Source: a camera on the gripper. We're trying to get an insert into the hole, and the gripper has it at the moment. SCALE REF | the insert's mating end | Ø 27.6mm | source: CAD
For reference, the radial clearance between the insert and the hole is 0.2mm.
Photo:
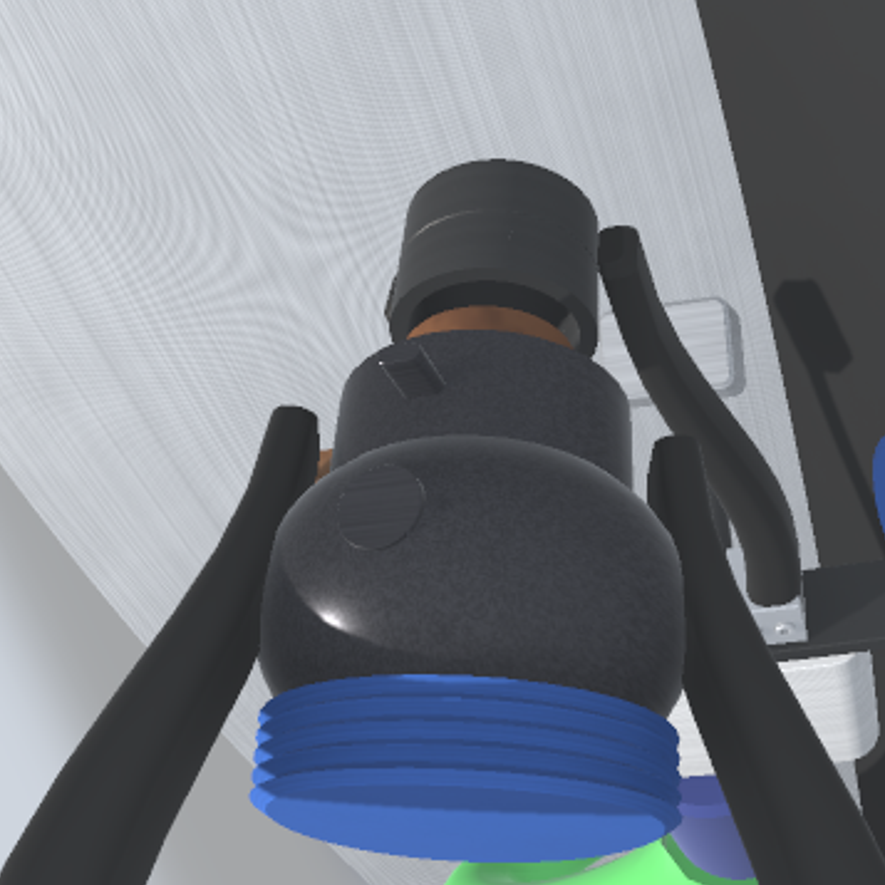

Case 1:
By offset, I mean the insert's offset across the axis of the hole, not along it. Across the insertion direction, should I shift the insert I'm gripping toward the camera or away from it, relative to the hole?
I should shift it away from the camera.
